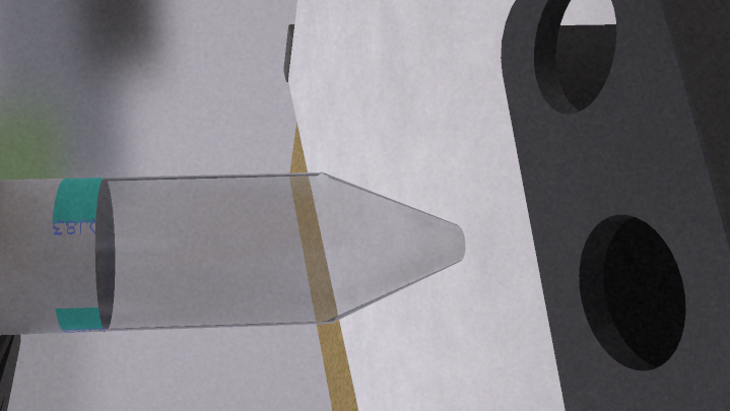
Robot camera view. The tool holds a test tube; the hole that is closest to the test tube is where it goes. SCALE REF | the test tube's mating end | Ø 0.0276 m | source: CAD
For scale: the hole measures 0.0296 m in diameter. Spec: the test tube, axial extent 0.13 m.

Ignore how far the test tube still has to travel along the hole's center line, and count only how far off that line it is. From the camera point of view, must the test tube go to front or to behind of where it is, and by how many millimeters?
To behind, 5.4 mm

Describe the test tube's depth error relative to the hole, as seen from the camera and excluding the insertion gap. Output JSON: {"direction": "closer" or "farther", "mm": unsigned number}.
{"direction": "closer", "mm": 5.4}

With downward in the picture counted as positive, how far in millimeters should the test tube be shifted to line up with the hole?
+9.9 mm
